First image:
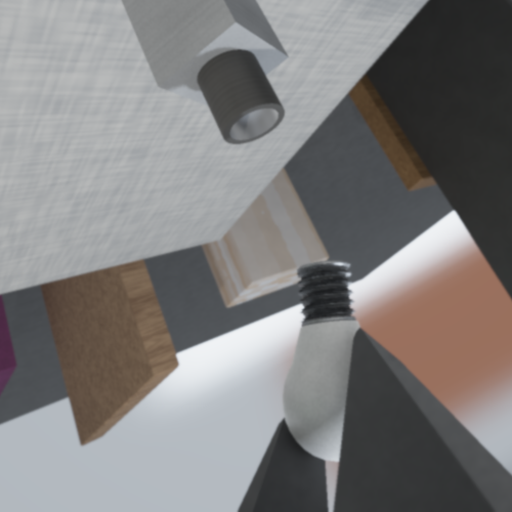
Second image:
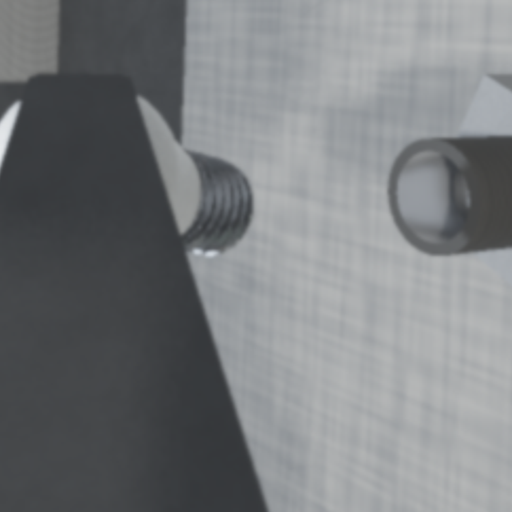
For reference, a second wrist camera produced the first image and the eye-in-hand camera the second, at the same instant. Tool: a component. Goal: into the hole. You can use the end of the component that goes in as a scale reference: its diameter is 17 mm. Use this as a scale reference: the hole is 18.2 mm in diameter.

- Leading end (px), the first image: (323, 266)
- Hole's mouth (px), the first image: (254, 124)
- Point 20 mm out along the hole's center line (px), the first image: (278, 172)
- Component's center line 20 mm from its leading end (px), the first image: (330, 335)
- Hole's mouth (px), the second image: (431, 196)
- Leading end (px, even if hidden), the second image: (215, 206)
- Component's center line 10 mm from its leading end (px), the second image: (182, 199)
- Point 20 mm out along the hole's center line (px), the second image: (358, 202)
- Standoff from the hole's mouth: 54.1 mm
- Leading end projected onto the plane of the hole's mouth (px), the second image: (431, 191)
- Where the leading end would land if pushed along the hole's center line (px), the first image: (253, 126)
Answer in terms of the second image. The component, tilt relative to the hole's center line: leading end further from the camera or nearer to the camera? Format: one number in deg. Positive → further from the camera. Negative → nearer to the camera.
+19
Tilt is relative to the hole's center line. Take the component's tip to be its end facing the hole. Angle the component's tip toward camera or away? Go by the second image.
toward
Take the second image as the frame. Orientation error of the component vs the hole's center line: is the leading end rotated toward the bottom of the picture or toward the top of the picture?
Down
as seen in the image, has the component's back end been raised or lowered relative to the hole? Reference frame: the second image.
it's been raised.
